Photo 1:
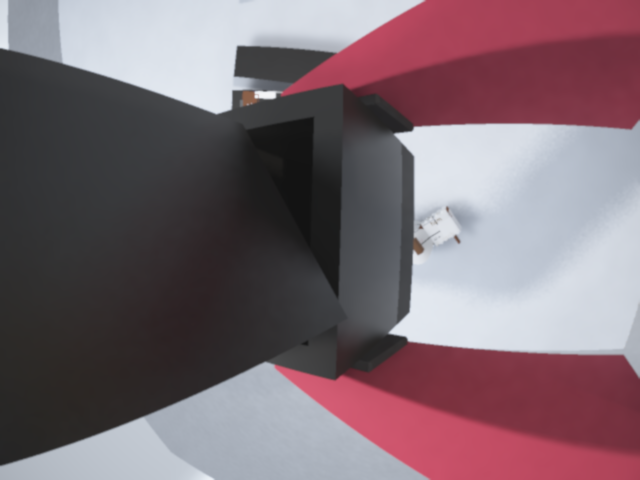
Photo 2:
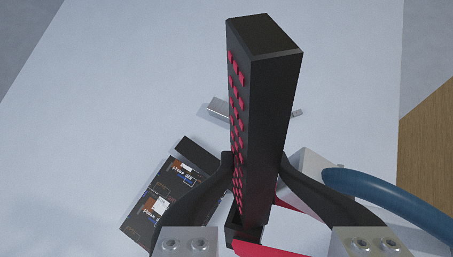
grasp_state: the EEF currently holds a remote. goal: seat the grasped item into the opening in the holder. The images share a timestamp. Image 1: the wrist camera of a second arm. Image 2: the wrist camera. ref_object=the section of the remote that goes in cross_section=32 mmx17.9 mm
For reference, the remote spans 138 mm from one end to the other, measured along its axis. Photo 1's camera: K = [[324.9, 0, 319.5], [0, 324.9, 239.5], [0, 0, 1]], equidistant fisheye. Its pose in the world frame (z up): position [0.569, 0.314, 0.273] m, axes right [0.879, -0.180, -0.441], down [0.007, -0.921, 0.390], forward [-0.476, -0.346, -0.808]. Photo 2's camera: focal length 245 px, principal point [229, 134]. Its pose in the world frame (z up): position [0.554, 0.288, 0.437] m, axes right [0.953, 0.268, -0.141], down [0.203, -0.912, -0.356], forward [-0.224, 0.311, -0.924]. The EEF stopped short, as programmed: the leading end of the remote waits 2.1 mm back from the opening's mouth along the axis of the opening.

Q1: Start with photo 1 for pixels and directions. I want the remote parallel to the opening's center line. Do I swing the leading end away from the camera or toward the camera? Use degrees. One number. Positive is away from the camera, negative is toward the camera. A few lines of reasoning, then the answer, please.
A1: If it were straight, the remote would be seen about 41° from end-on
It's seen about 41° from end-on
Its tail end leans 41 - 41 = 0°
Answer: 0

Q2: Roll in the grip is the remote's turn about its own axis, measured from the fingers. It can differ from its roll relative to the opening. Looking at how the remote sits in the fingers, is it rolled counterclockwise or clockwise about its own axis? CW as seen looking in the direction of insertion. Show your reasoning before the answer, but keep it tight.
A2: Across its leading end, its midline runs from [214, 167] to [296, 336]
Square in the fingers, that would run from [230, 154] to [275, 343]
So it's rolled about 15° counterclockwise
Answer: Counterclockwise

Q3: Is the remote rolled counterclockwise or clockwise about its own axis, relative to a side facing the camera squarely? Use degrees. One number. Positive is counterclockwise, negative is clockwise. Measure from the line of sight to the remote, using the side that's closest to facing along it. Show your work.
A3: Across its leading end, its midline runs from [214, 167] to [296, 336]
Square to the camera, that would run from [248, 146] to [255, 343]
So it's rolled about 30° counterclockwise
Answer: 30

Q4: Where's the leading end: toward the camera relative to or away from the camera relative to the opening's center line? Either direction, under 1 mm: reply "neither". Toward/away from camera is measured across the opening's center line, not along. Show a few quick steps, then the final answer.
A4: Photo 1: leading end at [249, 244], opening at [257, 230]
Photo 2: leading end at [249, 208], opening at [249, 206]
Let g be the gap along the axis, d the offset away from photo 1's camera, and s the offset downward in photo 1
s ≈ 2.2 mm
In photo 1 it looks 1.1 mm out along the axis: 0.64 g + 0.77 d - 0.03 s = 1.1
In photo 2 it looks -0.2 mm across the axis (right is positive): -0.98 d - 0.18 s = -0.2
Solving: g = 2.1 mm, d = -0.2 mm
Answer: neither

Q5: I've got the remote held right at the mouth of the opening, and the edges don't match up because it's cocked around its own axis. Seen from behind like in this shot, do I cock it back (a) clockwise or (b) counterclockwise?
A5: a
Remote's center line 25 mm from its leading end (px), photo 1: [83, 250]
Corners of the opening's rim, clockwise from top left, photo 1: [220, 135], [314, 116], [308, 346], [216, 323]
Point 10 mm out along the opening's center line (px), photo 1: [209, 229]
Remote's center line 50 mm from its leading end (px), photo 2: [251, 171]
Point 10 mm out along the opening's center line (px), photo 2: [249, 200]
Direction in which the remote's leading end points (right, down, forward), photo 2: [0.03, 0.68, 0.74]
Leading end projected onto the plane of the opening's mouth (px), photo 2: [249, 209]
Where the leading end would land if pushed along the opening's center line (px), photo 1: [258, 244]
